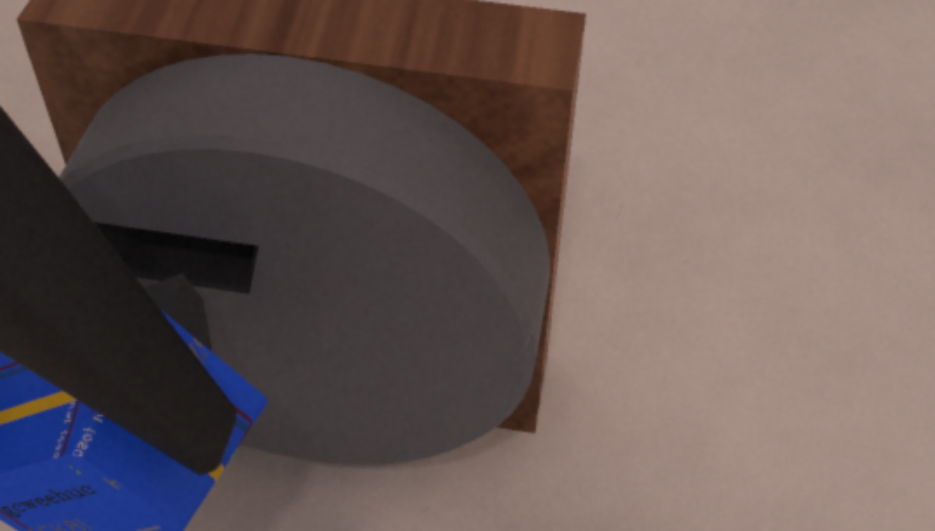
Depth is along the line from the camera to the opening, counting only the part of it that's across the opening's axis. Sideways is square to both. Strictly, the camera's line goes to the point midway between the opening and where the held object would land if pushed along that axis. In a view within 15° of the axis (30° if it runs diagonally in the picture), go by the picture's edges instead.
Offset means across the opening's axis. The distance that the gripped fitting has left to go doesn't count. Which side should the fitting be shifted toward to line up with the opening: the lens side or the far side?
the lens side
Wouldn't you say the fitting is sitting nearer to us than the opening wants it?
No
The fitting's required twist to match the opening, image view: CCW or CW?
CW
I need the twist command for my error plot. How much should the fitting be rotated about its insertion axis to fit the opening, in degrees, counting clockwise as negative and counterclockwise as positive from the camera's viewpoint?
-36°
